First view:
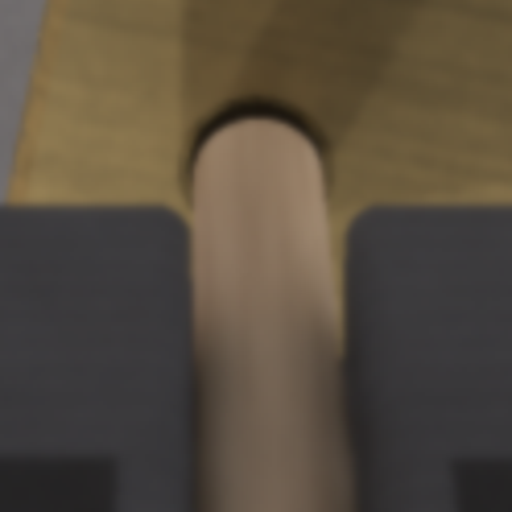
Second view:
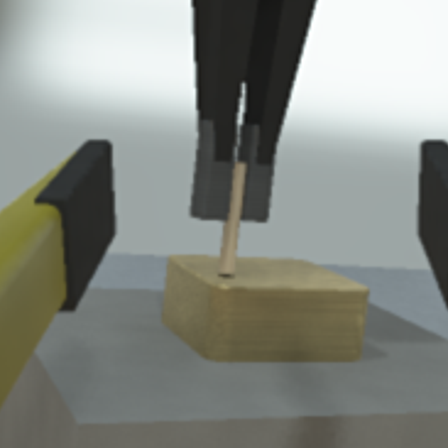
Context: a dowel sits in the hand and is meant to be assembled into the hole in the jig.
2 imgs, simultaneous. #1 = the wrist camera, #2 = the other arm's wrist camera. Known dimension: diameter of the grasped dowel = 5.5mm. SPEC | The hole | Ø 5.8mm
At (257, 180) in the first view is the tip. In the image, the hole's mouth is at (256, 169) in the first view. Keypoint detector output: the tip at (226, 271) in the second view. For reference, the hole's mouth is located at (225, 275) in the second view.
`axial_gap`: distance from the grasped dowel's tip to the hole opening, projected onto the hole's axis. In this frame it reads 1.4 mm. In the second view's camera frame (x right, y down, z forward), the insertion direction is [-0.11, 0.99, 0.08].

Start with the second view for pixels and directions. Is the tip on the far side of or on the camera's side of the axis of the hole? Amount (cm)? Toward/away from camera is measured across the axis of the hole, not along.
0.0 cm

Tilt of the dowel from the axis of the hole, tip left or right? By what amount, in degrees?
0°

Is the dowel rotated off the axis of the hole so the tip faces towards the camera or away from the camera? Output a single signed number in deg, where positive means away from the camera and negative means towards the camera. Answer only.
0
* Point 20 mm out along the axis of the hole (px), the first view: (262, 379)
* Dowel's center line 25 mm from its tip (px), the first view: (272, 460)
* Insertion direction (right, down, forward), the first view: [0.03, -0.26, 0.97]
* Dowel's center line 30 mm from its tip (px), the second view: (236, 184)
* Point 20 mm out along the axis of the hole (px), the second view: (232, 217)
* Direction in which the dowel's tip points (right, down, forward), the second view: [-0.12, 0.99, 0.08]
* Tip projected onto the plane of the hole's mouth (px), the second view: (225, 275)
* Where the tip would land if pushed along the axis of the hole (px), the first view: (257, 167)

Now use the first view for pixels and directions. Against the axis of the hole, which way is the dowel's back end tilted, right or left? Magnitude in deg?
0°

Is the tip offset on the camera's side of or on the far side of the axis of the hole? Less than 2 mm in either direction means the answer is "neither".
neither
